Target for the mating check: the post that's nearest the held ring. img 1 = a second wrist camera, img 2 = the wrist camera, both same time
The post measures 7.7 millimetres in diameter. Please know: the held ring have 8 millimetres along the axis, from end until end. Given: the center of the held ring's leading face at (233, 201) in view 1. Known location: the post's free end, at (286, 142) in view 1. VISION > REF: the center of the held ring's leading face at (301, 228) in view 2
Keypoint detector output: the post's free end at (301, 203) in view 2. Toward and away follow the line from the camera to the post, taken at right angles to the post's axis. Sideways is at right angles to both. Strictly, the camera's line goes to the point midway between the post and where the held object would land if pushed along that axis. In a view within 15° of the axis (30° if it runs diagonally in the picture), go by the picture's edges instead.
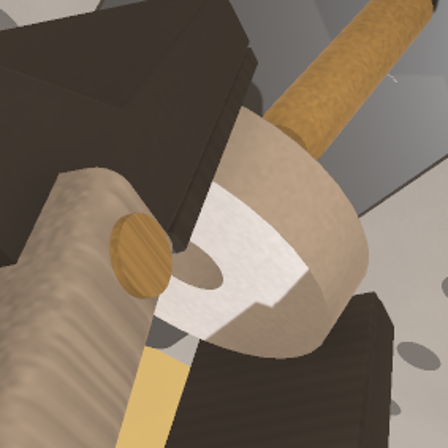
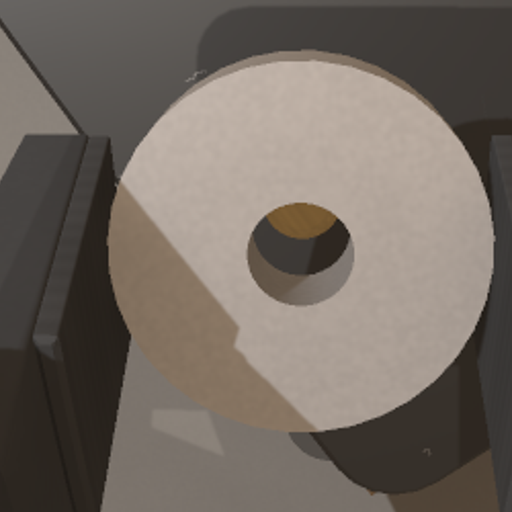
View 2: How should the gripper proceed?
It's lined up and straight, so slide it straight on.
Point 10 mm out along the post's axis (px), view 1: (234, 202)
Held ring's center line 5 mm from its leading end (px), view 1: (204, 235)
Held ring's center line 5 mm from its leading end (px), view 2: (301, 243)
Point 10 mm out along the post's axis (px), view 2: (300, 230)
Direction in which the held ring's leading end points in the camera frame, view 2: [0.04, -0.18, 0.98]
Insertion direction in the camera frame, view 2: [0.04, -0.18, 0.98]
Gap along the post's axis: 10.0 mm
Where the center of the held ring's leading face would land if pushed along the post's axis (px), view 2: (302, 201)
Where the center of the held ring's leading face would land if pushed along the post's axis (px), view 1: (285, 142)

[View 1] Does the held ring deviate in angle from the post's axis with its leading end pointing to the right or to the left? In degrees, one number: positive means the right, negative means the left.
0
